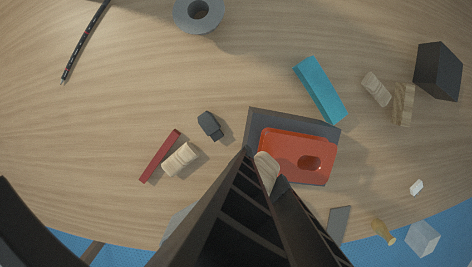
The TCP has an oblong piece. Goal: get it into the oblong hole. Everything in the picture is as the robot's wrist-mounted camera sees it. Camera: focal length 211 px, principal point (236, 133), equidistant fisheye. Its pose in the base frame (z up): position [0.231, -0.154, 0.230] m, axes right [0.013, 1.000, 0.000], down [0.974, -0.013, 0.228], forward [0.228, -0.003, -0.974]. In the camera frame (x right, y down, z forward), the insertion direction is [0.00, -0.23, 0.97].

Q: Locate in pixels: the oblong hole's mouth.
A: (309, 163)

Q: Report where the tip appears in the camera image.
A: (267, 163)

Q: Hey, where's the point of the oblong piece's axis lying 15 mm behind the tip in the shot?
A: (263, 170)

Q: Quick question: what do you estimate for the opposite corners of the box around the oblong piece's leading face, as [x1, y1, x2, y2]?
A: [254, 151, 279, 175]

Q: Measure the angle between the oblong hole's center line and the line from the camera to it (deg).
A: 29

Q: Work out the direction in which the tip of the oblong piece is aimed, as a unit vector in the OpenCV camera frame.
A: [0.32, -0.17, 0.93]

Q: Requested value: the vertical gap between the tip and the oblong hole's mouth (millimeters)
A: 14

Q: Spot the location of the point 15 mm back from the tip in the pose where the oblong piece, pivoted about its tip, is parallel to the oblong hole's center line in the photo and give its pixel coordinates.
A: (270, 171)

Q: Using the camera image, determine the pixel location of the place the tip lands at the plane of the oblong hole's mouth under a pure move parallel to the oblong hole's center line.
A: (264, 157)

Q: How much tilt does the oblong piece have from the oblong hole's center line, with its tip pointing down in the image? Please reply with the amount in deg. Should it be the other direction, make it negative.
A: 3

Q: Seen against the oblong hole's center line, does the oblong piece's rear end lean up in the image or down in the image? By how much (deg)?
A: 3° up

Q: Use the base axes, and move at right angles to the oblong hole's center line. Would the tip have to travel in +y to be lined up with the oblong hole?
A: yes

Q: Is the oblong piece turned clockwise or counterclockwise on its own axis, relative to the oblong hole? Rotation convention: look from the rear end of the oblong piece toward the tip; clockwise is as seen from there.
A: clockwise

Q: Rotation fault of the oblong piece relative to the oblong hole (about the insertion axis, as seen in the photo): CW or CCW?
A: CW

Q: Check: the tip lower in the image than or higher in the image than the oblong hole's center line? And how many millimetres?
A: 6 mm higher

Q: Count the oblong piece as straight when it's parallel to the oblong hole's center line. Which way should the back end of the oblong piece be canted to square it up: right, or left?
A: It should be canted right.

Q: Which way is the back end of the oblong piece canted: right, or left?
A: It's canted left.

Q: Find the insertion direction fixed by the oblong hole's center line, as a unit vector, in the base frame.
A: [0.00, 0.00, -1.00]

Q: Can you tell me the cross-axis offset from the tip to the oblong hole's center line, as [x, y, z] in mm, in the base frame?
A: [6.8, 38.7, 0.0]

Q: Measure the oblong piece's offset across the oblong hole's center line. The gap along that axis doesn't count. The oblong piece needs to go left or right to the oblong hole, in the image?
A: Right

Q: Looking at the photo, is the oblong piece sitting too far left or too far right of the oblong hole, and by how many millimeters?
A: Too far left, 39 mm
